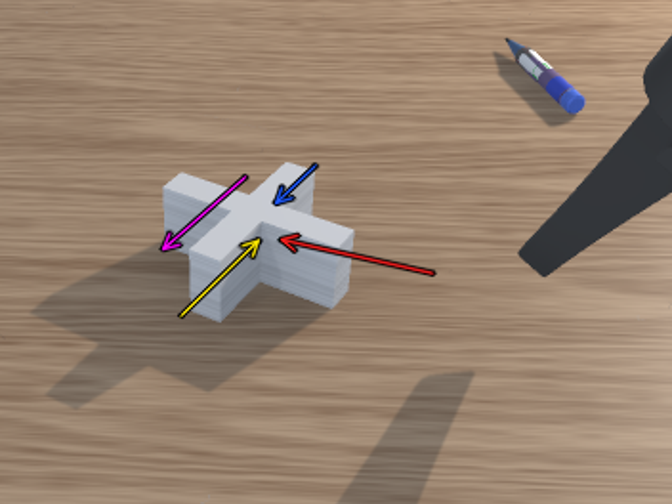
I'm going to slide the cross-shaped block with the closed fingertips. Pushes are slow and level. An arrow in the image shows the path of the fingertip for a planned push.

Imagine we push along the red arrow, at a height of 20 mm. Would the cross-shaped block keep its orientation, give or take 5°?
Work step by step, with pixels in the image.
The push goes from (432, 273) to (281, 239).
In the image, it goes mostly left.
The center of mass is at (254, 238). Projected to the push's height, it's at (254, 229).
The push's line passes through the center of mass.
Pushing left, through the center of mass, slides it with almost no turn.
Answer: Yes
